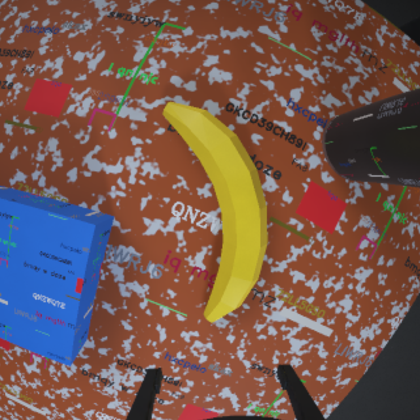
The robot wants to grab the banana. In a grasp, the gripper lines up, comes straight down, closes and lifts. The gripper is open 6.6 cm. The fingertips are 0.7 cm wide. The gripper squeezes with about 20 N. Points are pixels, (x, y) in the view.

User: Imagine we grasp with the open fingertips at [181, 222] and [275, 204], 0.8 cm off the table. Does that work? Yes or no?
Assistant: Yes
